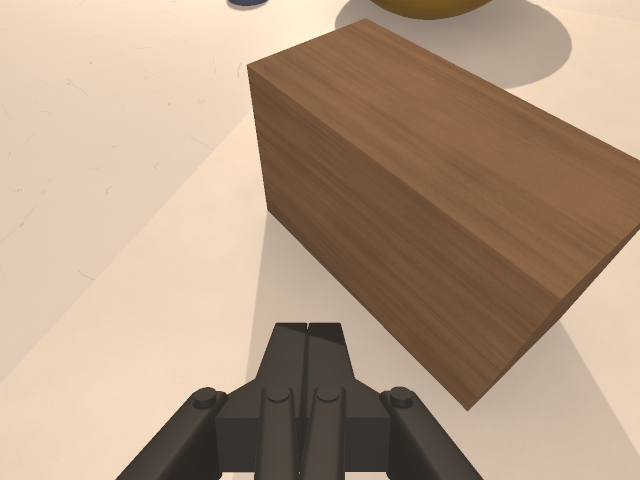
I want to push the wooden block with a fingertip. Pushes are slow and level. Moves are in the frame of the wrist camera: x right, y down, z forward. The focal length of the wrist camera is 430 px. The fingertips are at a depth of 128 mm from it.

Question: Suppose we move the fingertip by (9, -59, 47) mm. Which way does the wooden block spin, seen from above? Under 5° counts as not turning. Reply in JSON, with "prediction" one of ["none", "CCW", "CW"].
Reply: {"prediction": "CW"}

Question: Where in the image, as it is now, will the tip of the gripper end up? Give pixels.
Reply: (332, 171)

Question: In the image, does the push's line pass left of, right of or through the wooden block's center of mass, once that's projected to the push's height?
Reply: Left of it

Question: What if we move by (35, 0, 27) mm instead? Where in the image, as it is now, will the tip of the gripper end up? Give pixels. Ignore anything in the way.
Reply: (406, 325)
